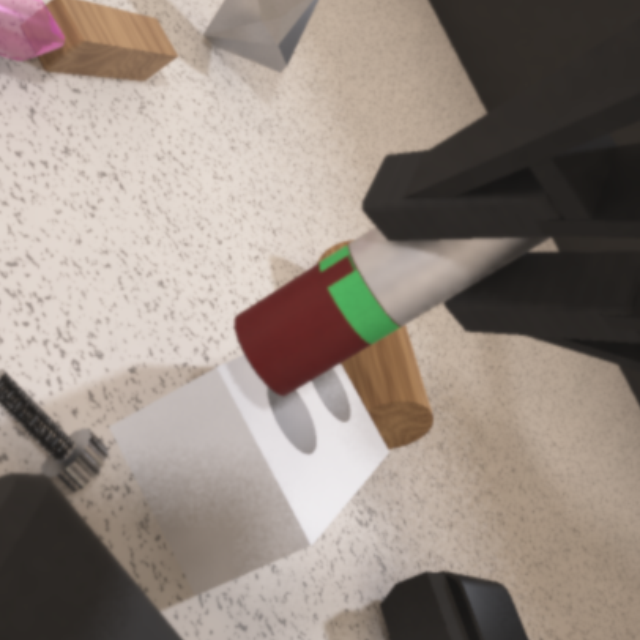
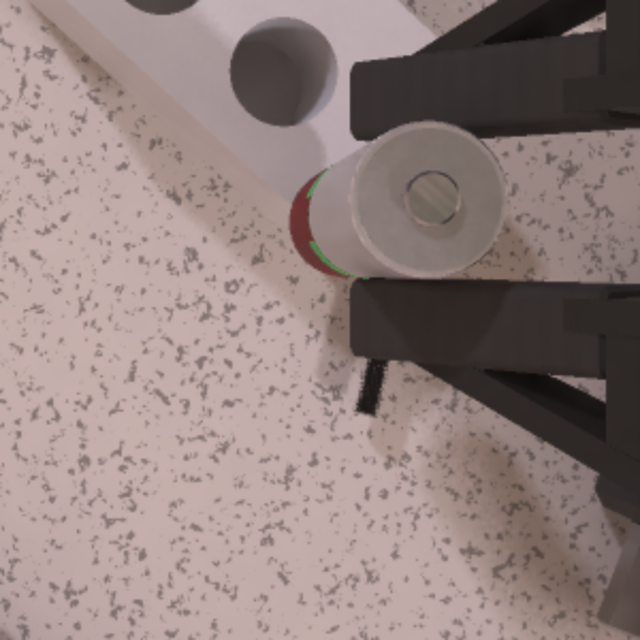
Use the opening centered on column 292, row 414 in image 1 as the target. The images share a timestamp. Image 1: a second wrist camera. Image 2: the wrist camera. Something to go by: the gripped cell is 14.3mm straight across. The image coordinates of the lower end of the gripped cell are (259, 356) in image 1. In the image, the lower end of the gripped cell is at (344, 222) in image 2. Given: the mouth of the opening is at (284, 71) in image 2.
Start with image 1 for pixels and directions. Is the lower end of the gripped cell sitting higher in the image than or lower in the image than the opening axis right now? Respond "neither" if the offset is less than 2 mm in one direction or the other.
higher
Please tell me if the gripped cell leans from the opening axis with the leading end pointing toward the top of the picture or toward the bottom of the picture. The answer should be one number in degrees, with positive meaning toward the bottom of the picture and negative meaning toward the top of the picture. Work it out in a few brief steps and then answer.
Leading end at (259, 356)
30 mm back along its center line: (430, 250)
If it were straight, that would be at (433, 261)
The difference has a component of 11.7 px toward the top of the picture
At about 7.13 px/mm, that's 11.7 / 7.13 = 1.6 mm
Its tail end leans asin(1.6 / 30) = 3° that way, so its leading end points toward the bottom of the picture
=> 3
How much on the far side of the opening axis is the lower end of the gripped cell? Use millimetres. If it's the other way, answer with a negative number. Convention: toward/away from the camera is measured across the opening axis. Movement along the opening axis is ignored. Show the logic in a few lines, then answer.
Image 1: leading end at (259, 356), opening at (292, 414)
Image 2: leading end at (344, 222), opening at (284, 71)
Let g be the gap along the axis, d the offset away from image 1's camera, and s the offset downward in image 1
s ≈ -10.6 mm
In image 1 it looks -0.4 mm out along the axis: 0.92 g + 0.39 d + 0.01 s = -0.4
In image 2 it looks 20.8 mm across the axis (down is positive): -0.96 d - 0.28 s = 20.8
Solving: g = 7.6 mm, d = -18.6 mm
=> -18.6
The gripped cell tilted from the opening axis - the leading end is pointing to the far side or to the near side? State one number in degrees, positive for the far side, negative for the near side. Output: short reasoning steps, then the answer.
If it were straight, the gripped cell would be seen about 67° from end-on
It's seen about 73° from end-on
Its tail end leans 73 - 67 = 6° to the far side, so its leading end points to the near side
=> -6
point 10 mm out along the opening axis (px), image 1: (341, 389)
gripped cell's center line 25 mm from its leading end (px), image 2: (379, 212)
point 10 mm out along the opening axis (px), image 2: (301, 61)
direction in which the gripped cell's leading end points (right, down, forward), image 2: [0.05, 0.03, 1.00]
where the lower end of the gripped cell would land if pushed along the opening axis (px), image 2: (329, 223)
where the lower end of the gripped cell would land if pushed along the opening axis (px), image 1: (220, 377)
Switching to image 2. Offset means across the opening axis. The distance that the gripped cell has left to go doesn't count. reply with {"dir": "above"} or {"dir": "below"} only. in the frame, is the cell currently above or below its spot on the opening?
{"dir": "below"}
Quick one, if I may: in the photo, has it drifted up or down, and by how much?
Down, 20.4 mm
